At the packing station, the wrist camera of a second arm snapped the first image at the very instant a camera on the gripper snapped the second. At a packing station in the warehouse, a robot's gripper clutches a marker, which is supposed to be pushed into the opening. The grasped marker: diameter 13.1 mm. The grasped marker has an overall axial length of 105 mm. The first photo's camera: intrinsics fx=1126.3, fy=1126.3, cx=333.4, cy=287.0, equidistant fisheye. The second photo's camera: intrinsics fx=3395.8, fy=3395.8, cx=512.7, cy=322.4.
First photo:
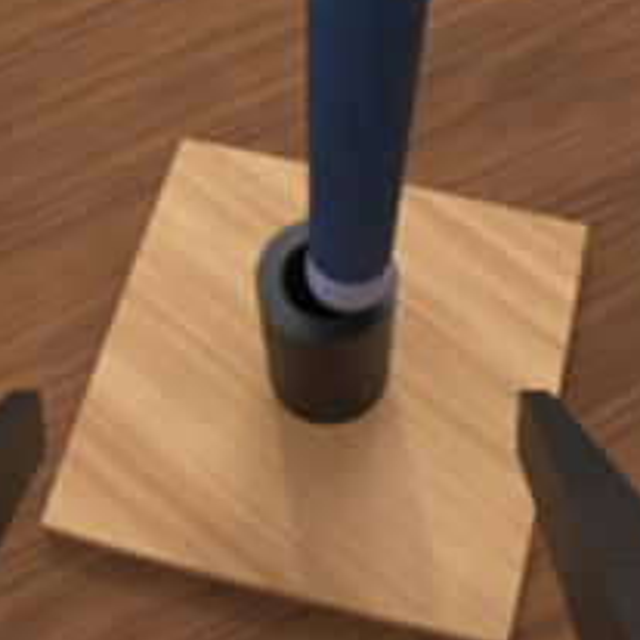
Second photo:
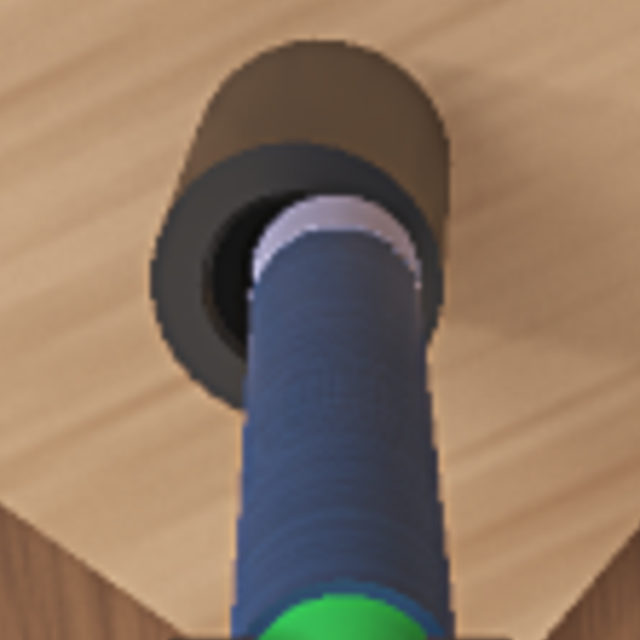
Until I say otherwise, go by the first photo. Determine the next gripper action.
Swing the marker's back end 2.8 degrees away from the camera, pivoting on its leading end. Move the marker 3.7 mm left and 2.2 mm away from the camera. Then slide it straight in.
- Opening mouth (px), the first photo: (326, 277)
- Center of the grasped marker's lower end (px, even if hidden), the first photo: (348, 275)
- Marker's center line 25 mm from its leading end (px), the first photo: (353, 201)
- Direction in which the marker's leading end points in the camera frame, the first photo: [-0.02, 0.41, 0.91]
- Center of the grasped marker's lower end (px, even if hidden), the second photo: (335, 271)
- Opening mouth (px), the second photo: (296, 284)
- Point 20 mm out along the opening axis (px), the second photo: (281, 358)
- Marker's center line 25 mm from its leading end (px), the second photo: (337, 365)
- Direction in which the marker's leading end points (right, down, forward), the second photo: [-0.06, -0.29, 0.96]
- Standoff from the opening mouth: 4.9 mm
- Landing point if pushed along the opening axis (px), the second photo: (338, 254)
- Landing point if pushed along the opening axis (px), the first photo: (348, 289)
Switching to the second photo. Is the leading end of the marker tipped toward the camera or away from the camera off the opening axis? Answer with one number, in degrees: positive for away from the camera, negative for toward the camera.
0.7
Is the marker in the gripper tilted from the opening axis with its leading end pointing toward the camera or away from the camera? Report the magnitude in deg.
0.7 degrees away
